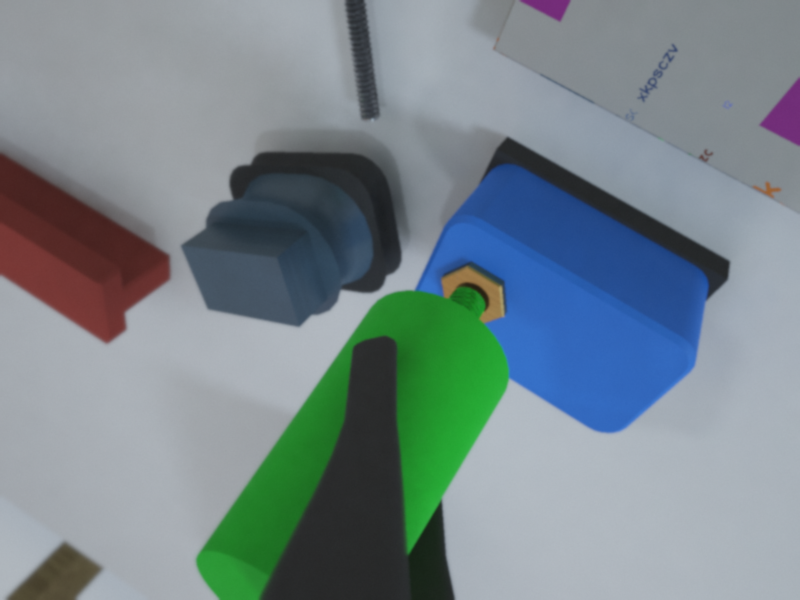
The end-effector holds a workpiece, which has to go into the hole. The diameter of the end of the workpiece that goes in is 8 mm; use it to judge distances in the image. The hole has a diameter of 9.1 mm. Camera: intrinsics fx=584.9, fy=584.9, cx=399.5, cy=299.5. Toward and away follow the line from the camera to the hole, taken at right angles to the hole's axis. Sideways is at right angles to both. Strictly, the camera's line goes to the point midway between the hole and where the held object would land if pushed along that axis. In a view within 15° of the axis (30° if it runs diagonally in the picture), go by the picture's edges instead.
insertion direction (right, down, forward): [0.45, -0.56, 0.70]
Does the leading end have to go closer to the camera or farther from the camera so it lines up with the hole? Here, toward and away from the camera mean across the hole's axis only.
farther
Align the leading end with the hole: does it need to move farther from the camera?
yes
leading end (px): (468, 301)
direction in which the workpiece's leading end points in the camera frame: [0.45, -0.56, 0.69]
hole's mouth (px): (471, 298)
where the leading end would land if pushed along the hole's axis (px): (488, 271)
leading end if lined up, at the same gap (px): (451, 329)
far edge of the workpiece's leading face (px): (460, 312)
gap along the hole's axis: 12.4 mm
